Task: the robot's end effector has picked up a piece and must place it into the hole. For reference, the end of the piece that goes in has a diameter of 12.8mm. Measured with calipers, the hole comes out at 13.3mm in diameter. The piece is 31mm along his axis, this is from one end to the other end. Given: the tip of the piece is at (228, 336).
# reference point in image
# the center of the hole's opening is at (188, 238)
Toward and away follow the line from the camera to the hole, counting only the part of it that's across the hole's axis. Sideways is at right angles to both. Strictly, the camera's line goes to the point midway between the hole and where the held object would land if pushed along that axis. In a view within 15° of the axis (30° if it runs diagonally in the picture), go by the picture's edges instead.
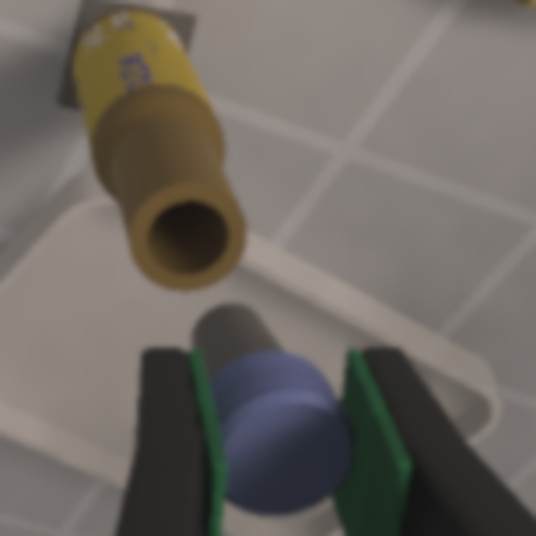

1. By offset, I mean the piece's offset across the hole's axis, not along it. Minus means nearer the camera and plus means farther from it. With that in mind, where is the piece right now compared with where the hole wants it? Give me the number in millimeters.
+2 mm
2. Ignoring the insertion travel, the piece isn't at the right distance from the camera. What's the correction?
Bring it closer to the camera.
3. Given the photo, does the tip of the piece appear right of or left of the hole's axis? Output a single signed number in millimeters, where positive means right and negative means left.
1
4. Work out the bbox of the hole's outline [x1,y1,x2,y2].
[147, 200, 229, 275]
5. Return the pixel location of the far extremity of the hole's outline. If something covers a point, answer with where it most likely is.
(200, 272)
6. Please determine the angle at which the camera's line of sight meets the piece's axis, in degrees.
31 degrees
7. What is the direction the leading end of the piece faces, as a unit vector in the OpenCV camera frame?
[-0.09, -0.43, 0.90]
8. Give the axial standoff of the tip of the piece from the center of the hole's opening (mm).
31 mm
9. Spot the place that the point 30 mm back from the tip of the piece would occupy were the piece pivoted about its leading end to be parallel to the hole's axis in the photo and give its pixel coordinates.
(270, 455)
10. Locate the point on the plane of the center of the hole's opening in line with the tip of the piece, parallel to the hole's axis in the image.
(196, 246)
